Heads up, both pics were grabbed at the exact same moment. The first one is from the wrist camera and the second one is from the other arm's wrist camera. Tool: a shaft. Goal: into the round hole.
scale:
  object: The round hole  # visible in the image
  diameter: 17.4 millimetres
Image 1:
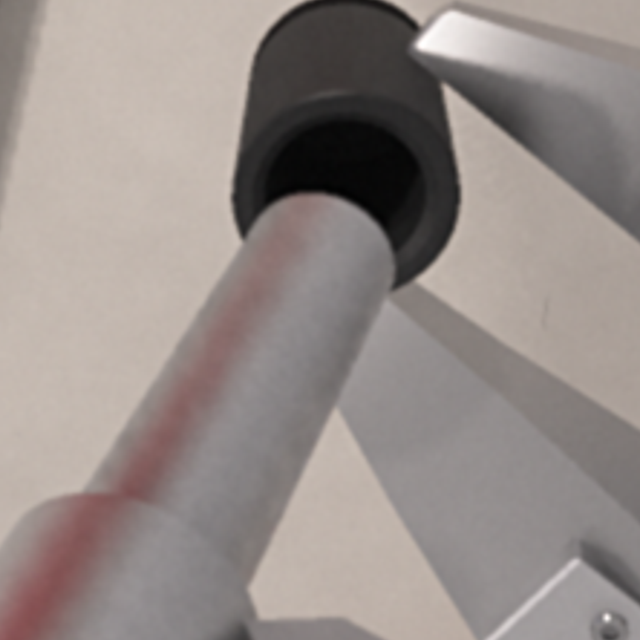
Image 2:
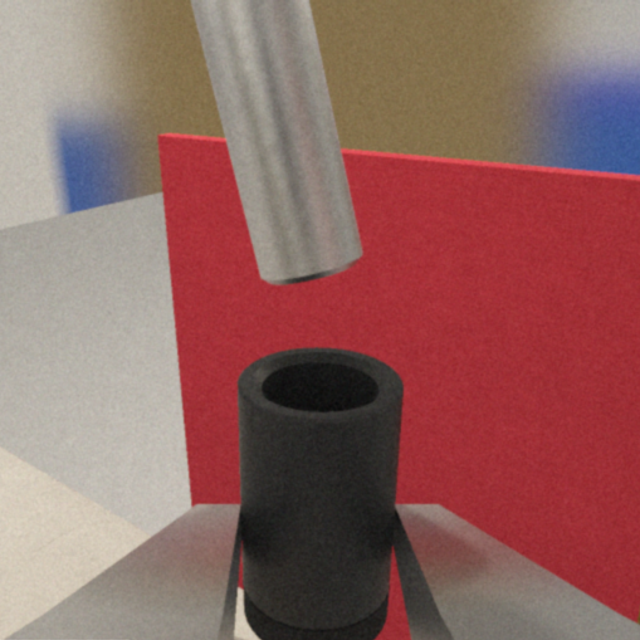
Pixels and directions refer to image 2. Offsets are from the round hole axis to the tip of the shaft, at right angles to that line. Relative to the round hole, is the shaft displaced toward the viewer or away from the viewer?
Away from the viewer
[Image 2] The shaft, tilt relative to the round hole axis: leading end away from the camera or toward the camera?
toward
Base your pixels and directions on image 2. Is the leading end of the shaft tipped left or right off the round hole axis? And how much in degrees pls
right, 14°
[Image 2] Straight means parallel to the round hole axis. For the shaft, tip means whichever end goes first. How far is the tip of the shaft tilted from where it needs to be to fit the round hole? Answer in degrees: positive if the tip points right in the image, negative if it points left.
+14°
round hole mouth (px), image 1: x=344, y=199
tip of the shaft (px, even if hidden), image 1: x=322, y=255
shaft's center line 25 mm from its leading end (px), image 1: x=248, y=388
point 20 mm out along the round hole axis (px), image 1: x=345, y=273
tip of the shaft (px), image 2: x=313, y=271
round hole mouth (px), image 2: x=320, y=379
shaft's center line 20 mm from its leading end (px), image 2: x=279, y=128
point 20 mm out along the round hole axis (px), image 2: x=323, y=248
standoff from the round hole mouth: 16 mm
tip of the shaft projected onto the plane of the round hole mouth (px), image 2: x=311, y=374
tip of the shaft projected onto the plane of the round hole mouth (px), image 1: x=324, y=198
